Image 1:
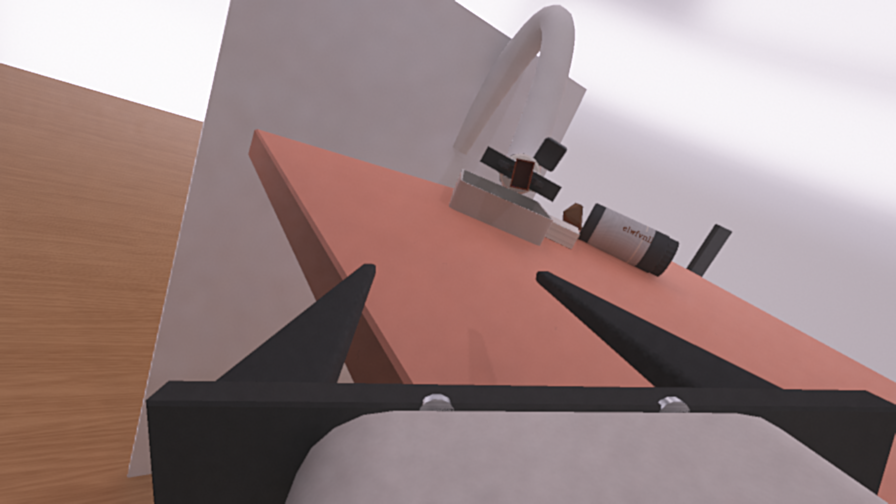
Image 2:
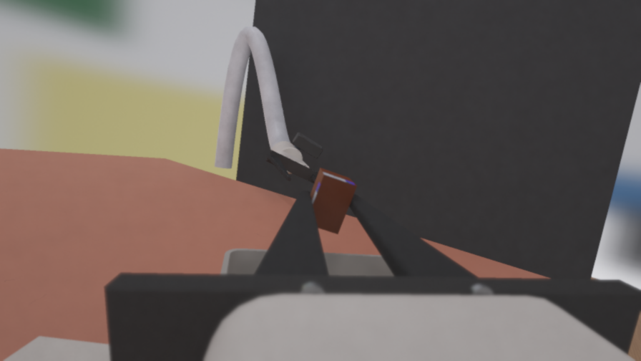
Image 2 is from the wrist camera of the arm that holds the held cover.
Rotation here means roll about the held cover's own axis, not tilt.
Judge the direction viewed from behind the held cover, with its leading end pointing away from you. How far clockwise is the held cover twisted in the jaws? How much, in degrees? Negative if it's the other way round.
17

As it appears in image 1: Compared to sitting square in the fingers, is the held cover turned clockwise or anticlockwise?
anticlockwise

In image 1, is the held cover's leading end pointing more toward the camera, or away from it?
toward

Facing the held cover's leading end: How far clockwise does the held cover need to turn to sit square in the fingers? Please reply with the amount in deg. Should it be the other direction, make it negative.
17
